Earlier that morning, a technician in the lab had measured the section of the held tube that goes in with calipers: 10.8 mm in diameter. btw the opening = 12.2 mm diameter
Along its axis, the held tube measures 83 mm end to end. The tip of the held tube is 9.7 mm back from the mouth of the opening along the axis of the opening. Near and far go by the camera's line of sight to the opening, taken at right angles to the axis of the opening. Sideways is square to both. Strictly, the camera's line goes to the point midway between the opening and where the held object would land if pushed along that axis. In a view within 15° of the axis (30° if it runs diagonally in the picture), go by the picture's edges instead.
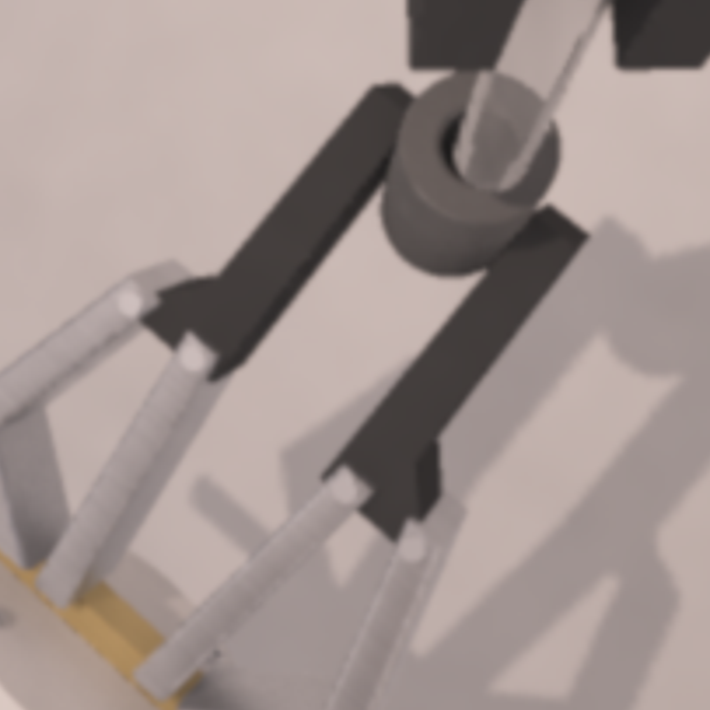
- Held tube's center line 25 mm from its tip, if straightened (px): [520, 101]
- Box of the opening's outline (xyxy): [441, 107, 520, 182]
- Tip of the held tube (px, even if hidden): [491, 157]
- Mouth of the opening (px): [481, 144]
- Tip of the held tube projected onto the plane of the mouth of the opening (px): [481, 176]
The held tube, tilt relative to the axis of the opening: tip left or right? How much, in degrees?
2 deg right
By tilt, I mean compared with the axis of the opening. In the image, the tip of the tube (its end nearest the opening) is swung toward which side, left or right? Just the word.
right
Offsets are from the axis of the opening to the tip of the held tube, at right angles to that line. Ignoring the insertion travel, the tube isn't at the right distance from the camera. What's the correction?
Move it farther from the camera.
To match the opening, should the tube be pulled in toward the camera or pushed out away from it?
Pushed out
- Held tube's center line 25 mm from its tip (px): [514, 101]
